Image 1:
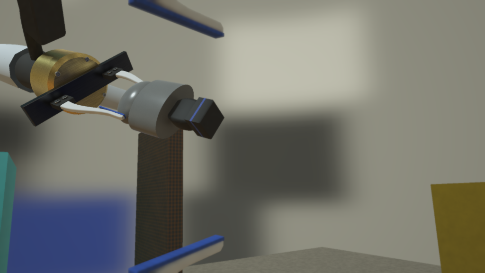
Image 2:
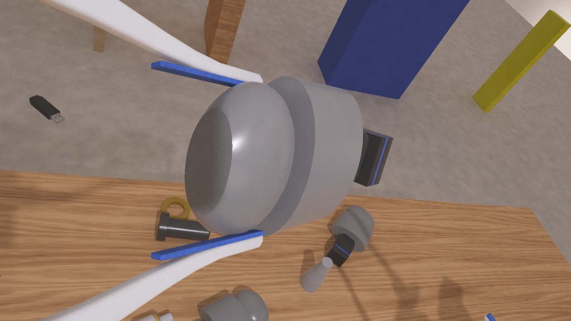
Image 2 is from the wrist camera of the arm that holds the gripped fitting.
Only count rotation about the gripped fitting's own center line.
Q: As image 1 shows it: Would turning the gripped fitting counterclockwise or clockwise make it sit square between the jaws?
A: clockwise
